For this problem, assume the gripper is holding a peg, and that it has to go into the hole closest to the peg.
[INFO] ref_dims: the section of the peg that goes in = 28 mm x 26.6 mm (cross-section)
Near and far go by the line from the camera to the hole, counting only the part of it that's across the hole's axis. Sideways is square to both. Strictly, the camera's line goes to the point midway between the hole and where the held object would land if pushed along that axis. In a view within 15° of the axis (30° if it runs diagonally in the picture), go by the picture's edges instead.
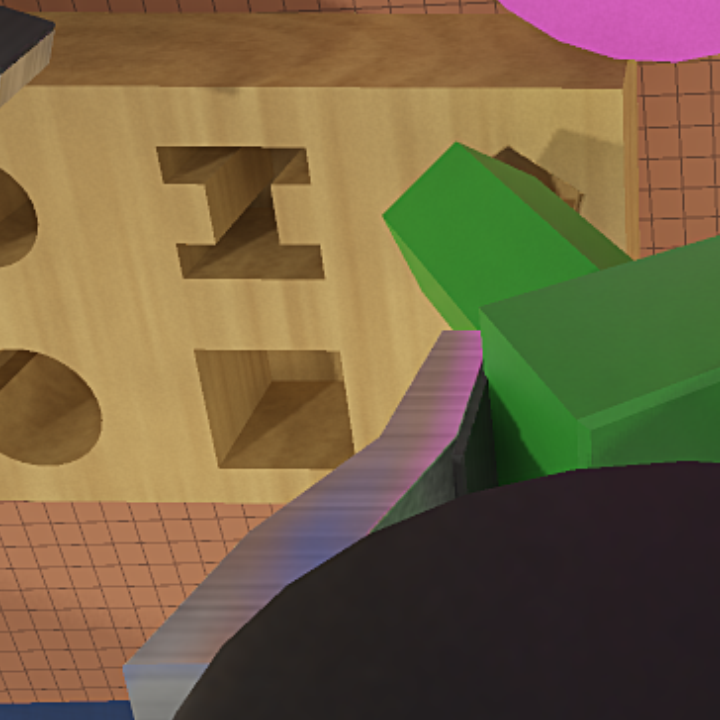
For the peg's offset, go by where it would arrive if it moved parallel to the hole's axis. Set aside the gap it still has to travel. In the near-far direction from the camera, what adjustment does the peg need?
Move it farther from the camera.

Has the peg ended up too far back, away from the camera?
No

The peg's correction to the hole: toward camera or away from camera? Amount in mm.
Away from camera, 9 mm.

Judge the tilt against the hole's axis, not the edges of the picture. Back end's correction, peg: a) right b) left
b

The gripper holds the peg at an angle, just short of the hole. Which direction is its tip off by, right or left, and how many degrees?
Left, 31 degrees

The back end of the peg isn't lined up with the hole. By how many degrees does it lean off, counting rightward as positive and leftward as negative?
+31°

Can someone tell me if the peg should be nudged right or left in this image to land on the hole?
It should be nudged right.

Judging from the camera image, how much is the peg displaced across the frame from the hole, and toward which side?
9 mm toward the left

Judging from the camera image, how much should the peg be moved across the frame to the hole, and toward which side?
9 mm toward the right
